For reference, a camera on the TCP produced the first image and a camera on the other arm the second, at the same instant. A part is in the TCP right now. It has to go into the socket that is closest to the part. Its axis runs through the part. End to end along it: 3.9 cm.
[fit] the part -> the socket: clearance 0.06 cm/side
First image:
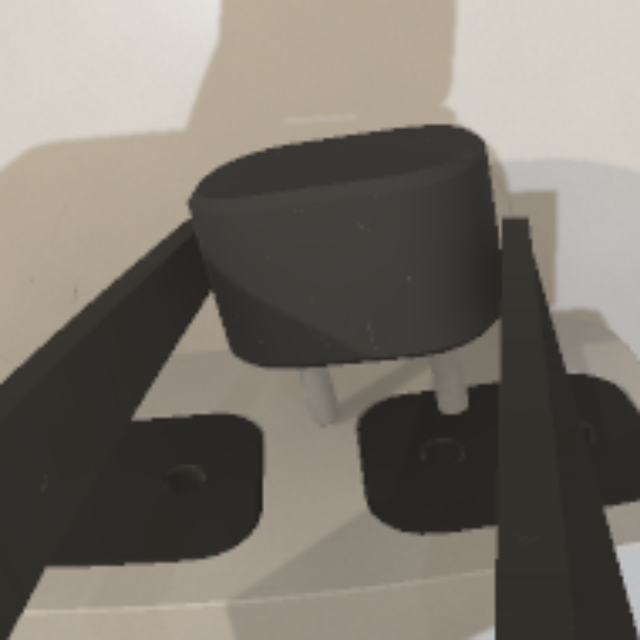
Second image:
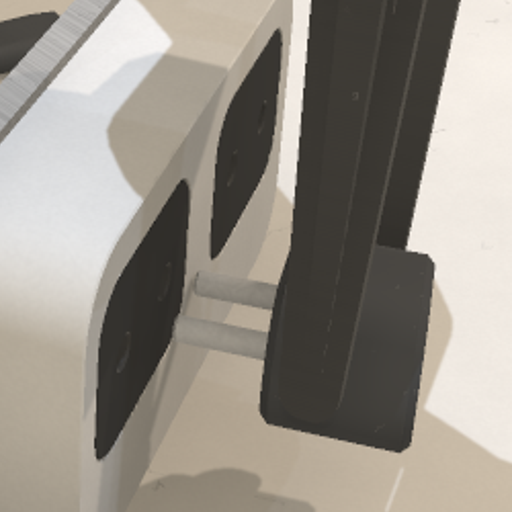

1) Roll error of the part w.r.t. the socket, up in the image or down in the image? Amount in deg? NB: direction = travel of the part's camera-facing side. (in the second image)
Up, 13 degrees

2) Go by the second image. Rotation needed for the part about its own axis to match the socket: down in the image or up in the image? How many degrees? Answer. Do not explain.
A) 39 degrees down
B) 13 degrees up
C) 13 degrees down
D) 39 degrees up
C

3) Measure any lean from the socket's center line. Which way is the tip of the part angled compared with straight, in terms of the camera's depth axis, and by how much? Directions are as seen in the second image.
Toward the camera, 6°

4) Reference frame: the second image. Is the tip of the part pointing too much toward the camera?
Yes

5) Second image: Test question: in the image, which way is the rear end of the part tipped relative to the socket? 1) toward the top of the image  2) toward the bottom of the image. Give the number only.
1

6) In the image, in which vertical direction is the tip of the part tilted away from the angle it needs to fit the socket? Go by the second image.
Down

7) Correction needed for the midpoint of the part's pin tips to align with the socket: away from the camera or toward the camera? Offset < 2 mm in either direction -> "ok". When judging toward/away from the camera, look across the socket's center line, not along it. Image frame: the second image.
Toward

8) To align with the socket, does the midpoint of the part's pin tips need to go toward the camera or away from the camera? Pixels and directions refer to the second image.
Toward
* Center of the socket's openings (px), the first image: [509, 442]
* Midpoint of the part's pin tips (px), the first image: [389, 413]
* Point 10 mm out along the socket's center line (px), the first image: [509, 381]
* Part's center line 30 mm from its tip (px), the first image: [345, 221]
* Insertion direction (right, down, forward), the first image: [0.00, 0.92, 0.39]
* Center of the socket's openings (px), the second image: [145, 316]
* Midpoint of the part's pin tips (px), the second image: [185, 304]
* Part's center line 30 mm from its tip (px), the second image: [368, 341]
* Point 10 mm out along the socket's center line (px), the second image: [206, 333]
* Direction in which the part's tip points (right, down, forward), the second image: [-0.95, -0.14, 0.28]
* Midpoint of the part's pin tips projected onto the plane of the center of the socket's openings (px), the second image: [175, 301]
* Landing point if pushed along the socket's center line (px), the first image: [390, 423]

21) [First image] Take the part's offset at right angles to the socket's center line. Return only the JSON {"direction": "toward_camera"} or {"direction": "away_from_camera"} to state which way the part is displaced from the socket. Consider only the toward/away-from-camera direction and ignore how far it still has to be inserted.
{"direction": "away_from_camera"}

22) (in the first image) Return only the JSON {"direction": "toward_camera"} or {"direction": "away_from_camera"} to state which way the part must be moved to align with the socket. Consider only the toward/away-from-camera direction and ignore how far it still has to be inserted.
{"direction": "toward_camera"}
